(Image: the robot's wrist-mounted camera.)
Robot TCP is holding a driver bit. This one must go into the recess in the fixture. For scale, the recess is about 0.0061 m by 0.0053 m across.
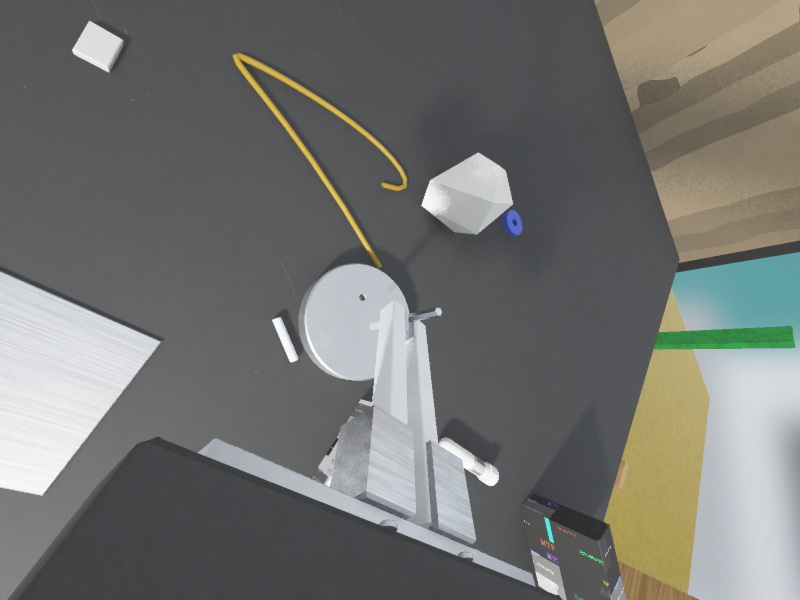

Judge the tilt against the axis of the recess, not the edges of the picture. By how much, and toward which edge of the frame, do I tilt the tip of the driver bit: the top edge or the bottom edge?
2° toward the top edge

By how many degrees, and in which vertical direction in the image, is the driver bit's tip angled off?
2° down

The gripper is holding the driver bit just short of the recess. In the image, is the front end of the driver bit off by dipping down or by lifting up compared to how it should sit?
down

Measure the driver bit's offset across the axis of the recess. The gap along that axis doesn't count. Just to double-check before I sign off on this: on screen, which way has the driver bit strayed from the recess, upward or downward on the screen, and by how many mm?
Downward, 22.9 mm

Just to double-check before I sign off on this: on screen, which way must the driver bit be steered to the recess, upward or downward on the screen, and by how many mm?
Upward, 22.9 mm

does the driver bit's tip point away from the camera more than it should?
no

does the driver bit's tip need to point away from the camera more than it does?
yes

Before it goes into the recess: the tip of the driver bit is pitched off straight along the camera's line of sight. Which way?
Toward the lens

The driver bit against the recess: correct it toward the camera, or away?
away
